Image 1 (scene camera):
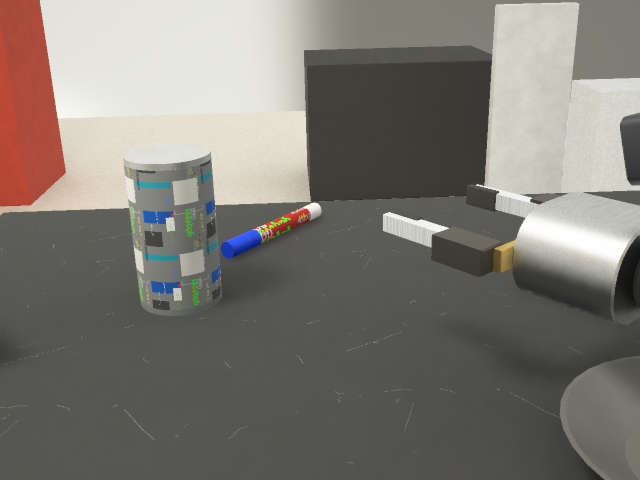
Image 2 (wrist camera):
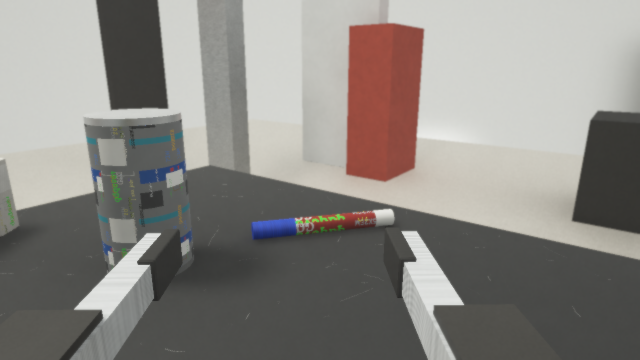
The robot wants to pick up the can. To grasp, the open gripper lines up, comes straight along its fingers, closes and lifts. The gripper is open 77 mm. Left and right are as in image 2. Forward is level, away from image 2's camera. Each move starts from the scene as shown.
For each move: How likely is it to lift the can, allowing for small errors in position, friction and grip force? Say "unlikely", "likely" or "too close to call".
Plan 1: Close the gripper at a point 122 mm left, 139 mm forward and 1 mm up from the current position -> unlikely
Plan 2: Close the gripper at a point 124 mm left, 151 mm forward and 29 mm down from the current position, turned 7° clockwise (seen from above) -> likely
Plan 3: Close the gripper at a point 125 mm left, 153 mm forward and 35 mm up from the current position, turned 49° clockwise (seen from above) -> likely
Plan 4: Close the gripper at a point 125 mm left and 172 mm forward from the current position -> likely
